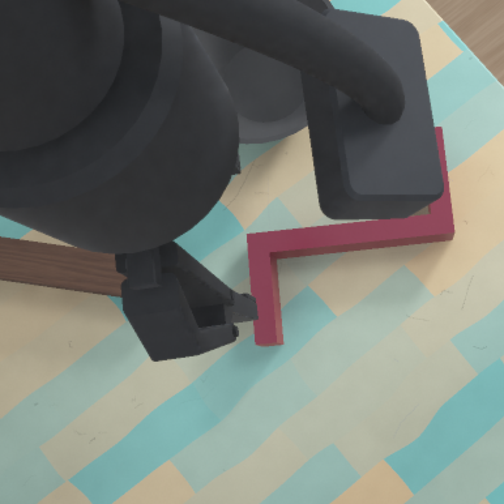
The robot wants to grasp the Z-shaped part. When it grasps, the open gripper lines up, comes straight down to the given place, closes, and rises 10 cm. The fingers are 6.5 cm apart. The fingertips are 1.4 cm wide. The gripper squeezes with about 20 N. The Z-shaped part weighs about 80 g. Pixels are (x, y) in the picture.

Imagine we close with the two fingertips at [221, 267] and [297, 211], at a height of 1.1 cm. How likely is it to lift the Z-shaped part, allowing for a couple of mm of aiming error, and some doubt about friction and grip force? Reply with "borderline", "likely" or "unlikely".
unlikely
